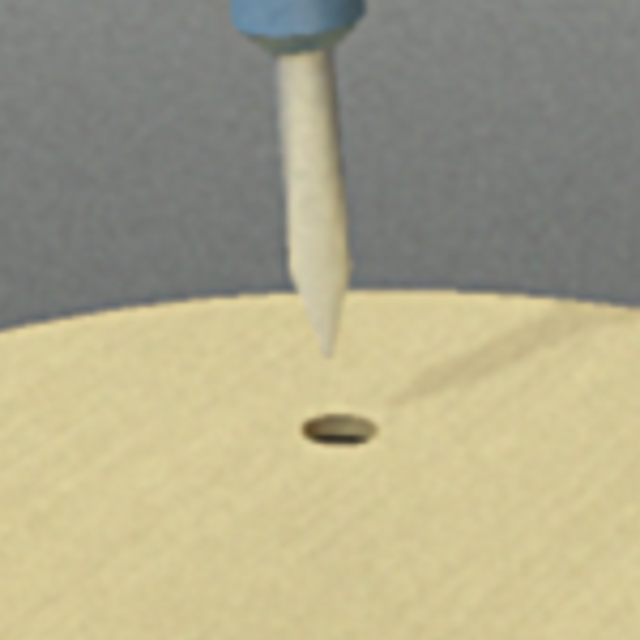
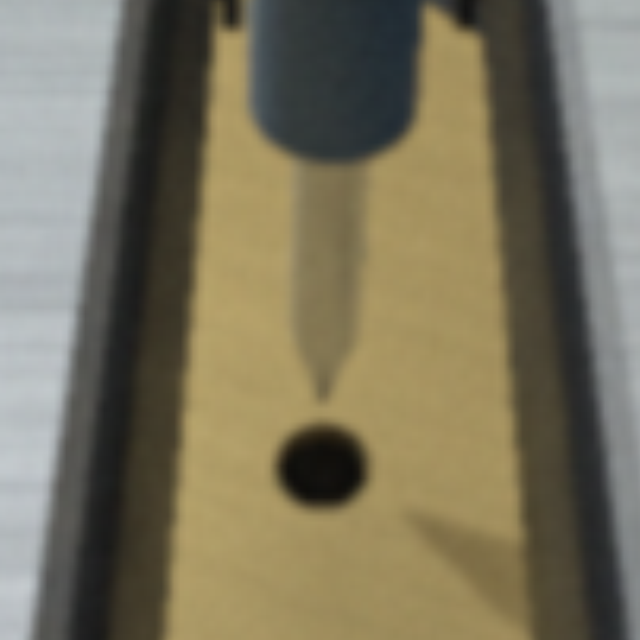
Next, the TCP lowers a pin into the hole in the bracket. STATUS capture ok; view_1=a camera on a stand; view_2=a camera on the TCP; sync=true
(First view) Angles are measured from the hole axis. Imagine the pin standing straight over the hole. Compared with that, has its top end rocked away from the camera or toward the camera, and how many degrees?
Away from the camera, 2 degrees.
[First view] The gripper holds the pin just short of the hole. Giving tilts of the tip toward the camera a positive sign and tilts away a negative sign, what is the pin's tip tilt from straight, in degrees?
+2°
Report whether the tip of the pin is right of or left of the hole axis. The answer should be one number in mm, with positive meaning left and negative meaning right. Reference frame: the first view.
1
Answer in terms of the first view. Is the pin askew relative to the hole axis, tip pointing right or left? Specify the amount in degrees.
Right, 5°
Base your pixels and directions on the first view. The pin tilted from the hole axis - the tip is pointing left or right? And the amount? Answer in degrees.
Right, 5°
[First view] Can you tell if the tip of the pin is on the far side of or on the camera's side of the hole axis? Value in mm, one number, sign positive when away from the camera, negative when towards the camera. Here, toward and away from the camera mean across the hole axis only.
0
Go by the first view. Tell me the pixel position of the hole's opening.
(339, 430)
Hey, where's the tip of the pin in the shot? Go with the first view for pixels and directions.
(328, 356)
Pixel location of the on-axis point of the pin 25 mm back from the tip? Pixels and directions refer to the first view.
(302, 45)
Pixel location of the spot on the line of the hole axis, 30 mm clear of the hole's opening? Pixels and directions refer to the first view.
(342, 65)
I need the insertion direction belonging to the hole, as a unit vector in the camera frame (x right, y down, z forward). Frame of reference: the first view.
[0.00, 0.82, 0.58]
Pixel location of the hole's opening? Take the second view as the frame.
(322, 466)
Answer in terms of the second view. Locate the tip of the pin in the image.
(322, 398)
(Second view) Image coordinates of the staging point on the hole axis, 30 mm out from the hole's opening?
(326, 182)
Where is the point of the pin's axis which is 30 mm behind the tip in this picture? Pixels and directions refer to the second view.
(334, 66)
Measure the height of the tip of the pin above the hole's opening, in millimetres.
6 mm
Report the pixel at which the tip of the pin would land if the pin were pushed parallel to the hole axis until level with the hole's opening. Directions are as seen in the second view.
(322, 453)
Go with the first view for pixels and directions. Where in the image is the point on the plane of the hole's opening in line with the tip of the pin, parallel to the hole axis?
(328, 429)
